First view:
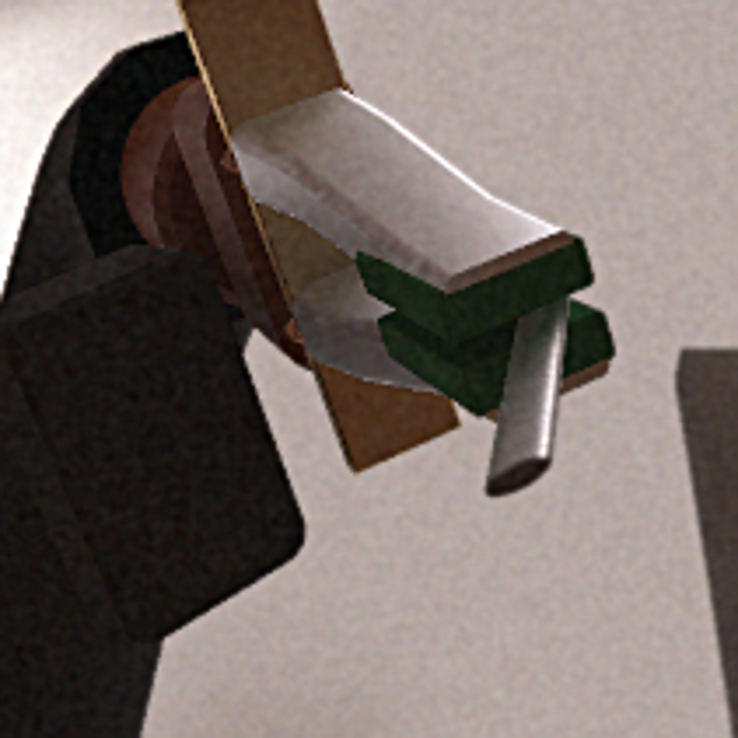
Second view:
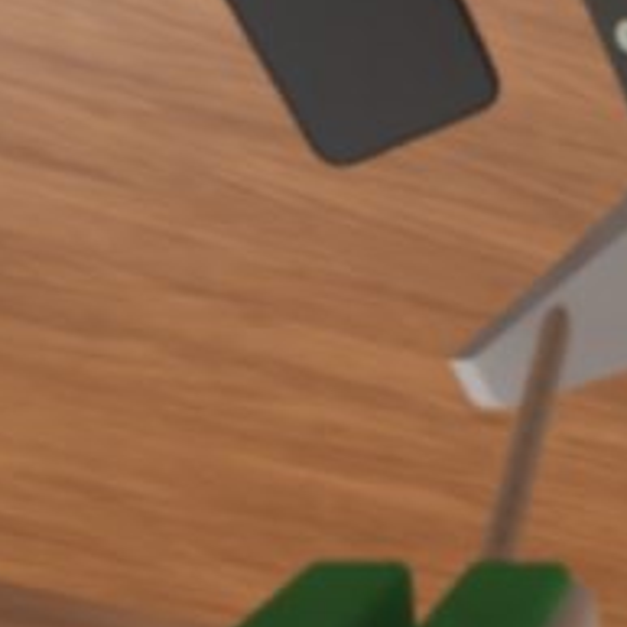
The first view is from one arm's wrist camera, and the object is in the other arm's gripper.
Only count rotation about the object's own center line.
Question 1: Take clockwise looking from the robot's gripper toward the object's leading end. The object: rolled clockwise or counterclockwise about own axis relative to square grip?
clockwise
